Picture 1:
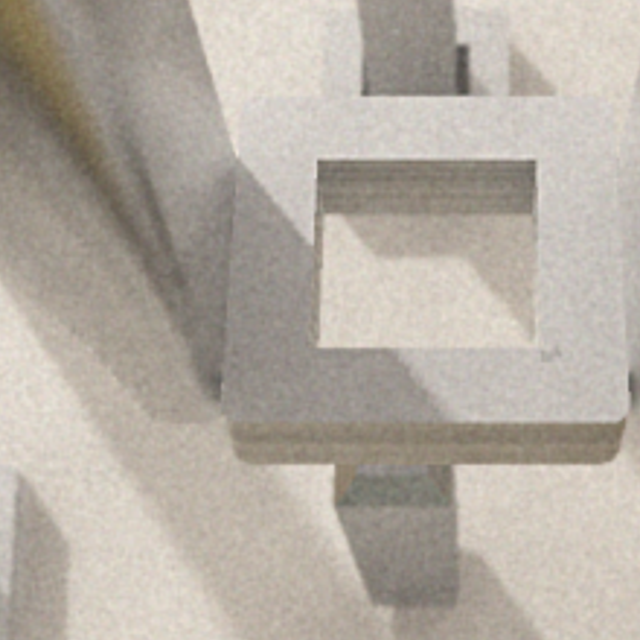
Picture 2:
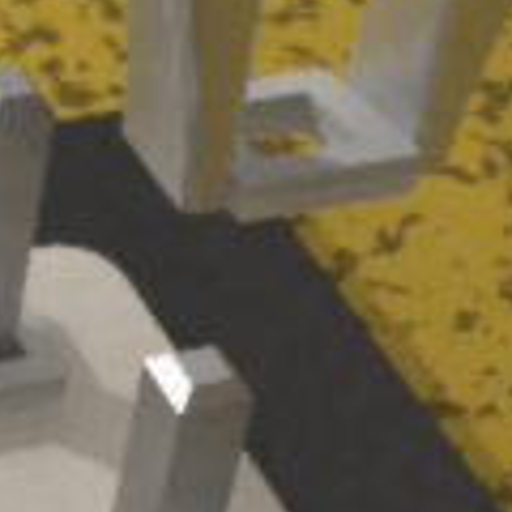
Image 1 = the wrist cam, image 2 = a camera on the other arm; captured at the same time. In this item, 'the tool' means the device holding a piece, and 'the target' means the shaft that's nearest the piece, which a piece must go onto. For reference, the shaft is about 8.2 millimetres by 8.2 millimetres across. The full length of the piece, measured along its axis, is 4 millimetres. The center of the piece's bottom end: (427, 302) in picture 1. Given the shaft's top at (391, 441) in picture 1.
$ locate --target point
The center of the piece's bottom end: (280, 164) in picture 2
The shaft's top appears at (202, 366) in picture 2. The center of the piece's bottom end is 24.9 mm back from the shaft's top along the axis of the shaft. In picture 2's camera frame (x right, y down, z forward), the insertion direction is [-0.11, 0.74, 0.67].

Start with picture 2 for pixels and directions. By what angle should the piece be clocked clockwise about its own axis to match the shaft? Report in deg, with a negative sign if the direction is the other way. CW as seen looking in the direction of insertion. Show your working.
Across its lower end, its midline runs from (192, 179) to (367, 150)
Matched to the shaft, that would run from (192, 179) to (367, 150)
So it's rolled about 0°
Answer: 0
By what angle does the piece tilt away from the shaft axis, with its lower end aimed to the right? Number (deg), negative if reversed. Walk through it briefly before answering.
Lower end at (280, 164)
10 mm back along its center line: (292, 67)
If it were straight, that would be at (301, 78)
The difference has a component of 10.8 px to the left
At about 11.01 px/mm, that's 10.8 / 11.01 = 1.0 mm
Its tail end leans asin(1.0 / 10) = 6° that way, so its lower end points to the right
Answer: 6
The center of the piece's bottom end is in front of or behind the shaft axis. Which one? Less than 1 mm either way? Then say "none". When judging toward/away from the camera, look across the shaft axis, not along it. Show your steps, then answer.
Picture 2: lower end at (280, 164), shaft at (202, 366)
Picture 1: lower end at (427, 302), shaft at (391, 441)
Let g be the gap along the axis, d the offset away from picture 2's camera, and s the offset to the right in picture 2
s ≈ 3.0 mm
In picture 2 it looks 19.9 mm out along the axis: 0.76 g + 0.65 d = 19.9
In picture 1 it looks 3.1 mm across the axis (right is positive): 0.72 d + 0.69 s = 3.1
Solving: g = 25.0 mm, d = 1.4 mm
Answer: Behind
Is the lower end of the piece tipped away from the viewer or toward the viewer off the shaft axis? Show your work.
If it were straight, the piece would be seen about 53° from end-on
It's seen about 63° from end-on
Its tail end leans 63 - 53 = 10° away from the viewer, so its lower end points toward the viewer
Answer: Toward
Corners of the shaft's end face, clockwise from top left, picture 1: (357, 409), (425, 408), (425, 474), (356, 475)
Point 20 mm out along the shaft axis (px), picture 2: (237, 207)
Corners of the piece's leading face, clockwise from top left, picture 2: (146, 135), (318, 107), (418, 194), (240, 224)
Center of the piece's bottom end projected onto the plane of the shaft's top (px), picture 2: (234, 363)
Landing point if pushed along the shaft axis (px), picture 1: (440, 448)
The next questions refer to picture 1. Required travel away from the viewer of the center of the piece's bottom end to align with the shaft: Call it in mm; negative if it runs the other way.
1.0
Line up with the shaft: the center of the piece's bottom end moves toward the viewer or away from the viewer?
Away
